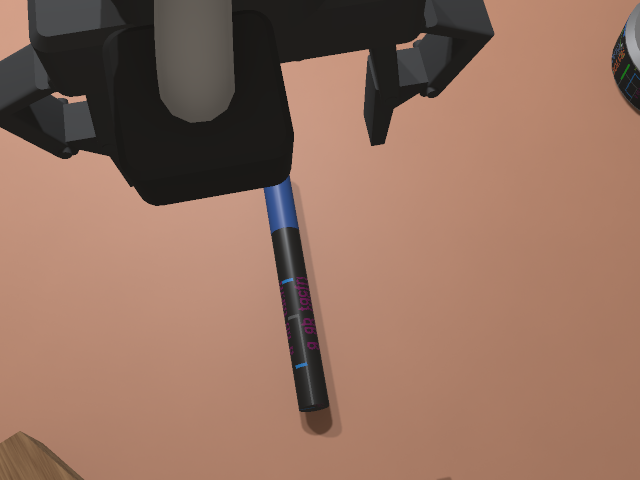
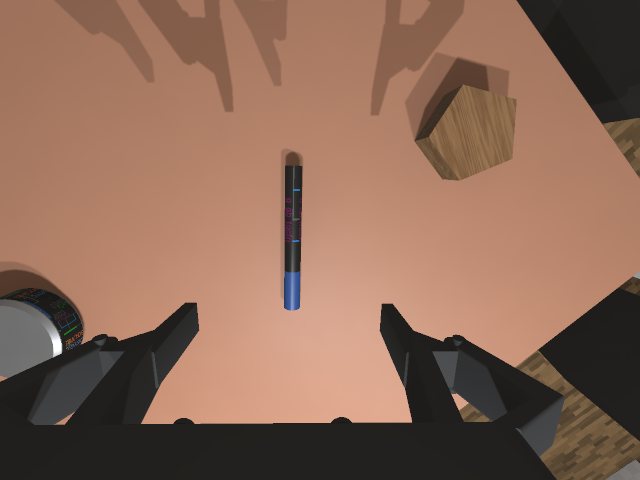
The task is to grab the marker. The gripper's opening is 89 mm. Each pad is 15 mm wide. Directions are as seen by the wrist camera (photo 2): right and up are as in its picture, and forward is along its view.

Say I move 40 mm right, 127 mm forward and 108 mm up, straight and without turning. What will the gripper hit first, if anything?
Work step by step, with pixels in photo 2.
Path of the gripper's tip: (290, 317) to (346, 164)
Height above the table: 150 mm to 2 mm
After 157 mm, a finger hits the marker at (293, 179).
Answer: The marker
